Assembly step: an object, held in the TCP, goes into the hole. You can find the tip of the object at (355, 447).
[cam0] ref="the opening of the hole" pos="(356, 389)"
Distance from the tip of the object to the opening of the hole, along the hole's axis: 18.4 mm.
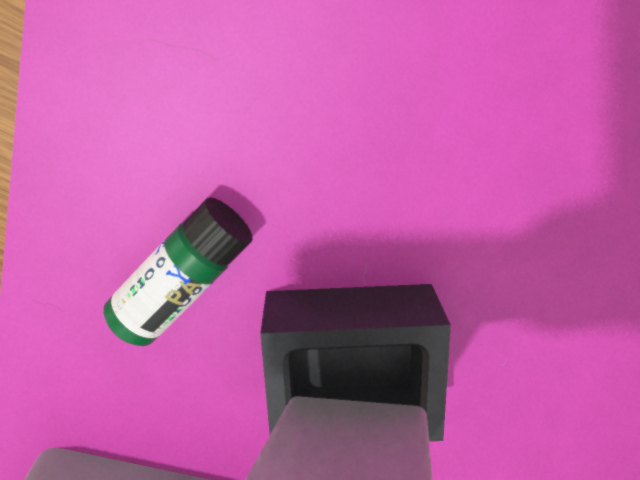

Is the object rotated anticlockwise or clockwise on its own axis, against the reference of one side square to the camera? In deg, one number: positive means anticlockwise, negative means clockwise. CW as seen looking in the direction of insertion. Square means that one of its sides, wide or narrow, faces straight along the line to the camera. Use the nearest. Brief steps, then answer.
Across its tip, its midline runs from (287, 441) to (425, 454)
Square to the camera, that would run from (288, 430) to (424, 465)
So it's rolled about 9° anticlockwise
So: 9
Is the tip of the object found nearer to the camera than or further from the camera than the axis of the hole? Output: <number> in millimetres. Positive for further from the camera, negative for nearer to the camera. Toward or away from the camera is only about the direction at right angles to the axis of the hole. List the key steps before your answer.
Tip at (355, 447), hole at (356, 389)
Gap along the axis ≈ 18.4 mm
Pushed straight in, it lands at (350, 410)
Its miss has a component of 20.1 px further from the camera
Scale that way ≈ 2.22 px/mm
Offset = 20.1 / 2.22 = 9.1 mm
So: 9.1
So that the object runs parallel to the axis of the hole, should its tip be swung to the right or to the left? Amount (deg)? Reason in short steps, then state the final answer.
Tip at (355, 447)
10 mm back along its center line: (352, 461)
If it were straight, that would be at (357, 470)
The difference has a component of 4.4 px to the left
At about 3.13 px/mm, that's 4.4 / 3.13 = 1.4 mm
Its tail end leans asin(1.4 / 10) = 8° that way, so its tip points to the right
So: 8 deg left
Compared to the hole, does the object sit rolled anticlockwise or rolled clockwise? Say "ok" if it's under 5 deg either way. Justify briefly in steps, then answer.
Across its tip, its midline runs from (287, 441) to (425, 454)
Matched to the hole, that would run from (287, 443) to (425, 451)
So it's rolled about 2° clockwise
So: ok
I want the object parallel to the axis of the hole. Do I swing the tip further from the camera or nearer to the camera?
nearer
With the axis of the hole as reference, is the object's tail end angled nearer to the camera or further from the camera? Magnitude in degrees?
19 deg nearer
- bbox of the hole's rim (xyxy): [287, 347, 424, 429]
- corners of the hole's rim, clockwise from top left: (287, 354), (424, 347), (420, 423), (292, 429)
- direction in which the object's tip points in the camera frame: [0.16, -0.08, 0.98]
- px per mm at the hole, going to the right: 2.8
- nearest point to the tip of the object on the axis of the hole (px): (361, 425)
